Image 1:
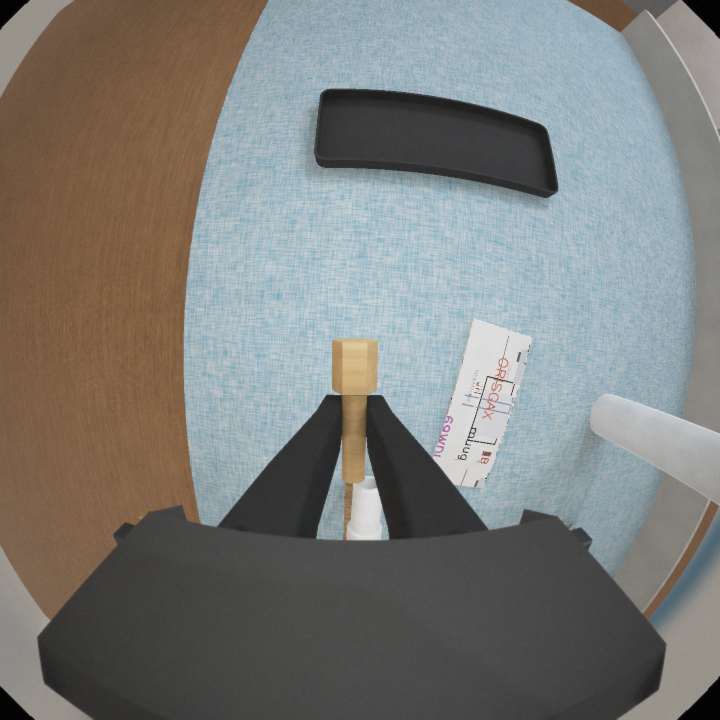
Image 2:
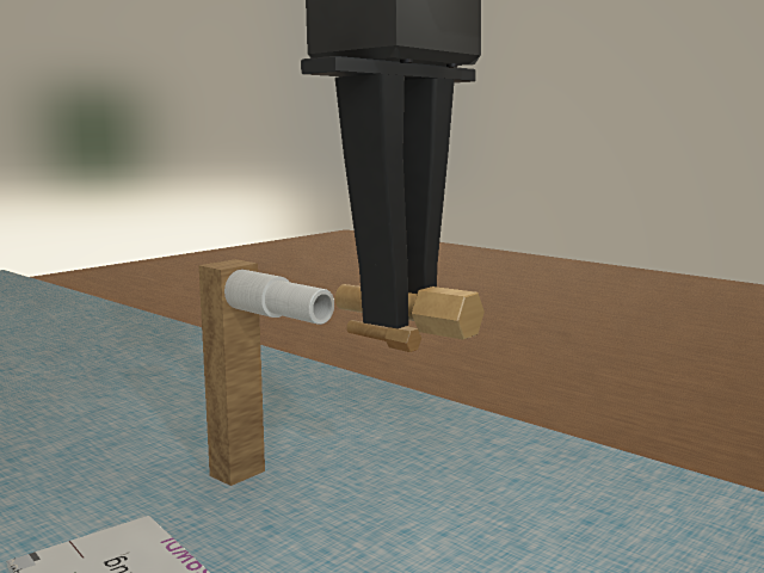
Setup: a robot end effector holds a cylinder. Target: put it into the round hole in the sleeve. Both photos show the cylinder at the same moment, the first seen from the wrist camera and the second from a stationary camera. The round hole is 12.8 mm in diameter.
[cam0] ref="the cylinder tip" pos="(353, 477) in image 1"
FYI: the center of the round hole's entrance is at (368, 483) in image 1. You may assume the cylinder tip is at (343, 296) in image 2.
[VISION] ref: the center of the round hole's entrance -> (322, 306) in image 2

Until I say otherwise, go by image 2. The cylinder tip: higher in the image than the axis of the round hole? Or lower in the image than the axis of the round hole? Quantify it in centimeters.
Higher, 0.7 cm
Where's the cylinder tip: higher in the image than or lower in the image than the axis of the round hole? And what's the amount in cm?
Higher, 0.7 cm
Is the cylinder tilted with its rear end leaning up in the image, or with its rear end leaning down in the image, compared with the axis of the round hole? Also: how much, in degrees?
Up, 2°
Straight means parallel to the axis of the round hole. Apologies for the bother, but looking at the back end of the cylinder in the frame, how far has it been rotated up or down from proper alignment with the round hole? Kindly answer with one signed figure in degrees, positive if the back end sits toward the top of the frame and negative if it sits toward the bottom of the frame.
+2°
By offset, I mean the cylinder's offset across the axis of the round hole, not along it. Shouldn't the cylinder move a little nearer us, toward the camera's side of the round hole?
Yes
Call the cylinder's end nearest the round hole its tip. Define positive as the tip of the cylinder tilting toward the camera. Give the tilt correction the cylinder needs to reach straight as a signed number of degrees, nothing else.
-2
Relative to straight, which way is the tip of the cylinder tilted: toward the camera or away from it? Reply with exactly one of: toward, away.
toward
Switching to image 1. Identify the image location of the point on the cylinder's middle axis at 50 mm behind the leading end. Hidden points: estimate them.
(354, 389)
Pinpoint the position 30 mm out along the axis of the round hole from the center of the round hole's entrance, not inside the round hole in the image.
(372, 434)
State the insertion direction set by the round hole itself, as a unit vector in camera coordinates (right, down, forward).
[-0.06, 0.99, 0.13]
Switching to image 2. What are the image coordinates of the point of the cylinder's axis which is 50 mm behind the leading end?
(425, 309)
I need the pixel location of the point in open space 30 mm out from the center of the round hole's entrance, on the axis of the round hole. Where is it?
(367, 316)
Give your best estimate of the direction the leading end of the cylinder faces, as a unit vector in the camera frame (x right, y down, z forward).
[-0.78, -0.11, 0.61]
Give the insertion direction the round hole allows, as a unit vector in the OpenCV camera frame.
[-0.76, -0.14, 0.64]
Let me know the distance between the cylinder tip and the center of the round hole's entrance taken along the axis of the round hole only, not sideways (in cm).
0.6 cm
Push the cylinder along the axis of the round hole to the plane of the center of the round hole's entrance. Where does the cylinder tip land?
(335, 295)
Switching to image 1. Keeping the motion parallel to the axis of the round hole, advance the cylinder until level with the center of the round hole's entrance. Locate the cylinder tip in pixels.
(352, 486)
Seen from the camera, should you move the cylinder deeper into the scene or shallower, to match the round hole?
Deeper
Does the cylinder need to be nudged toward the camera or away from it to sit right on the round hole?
Away from it
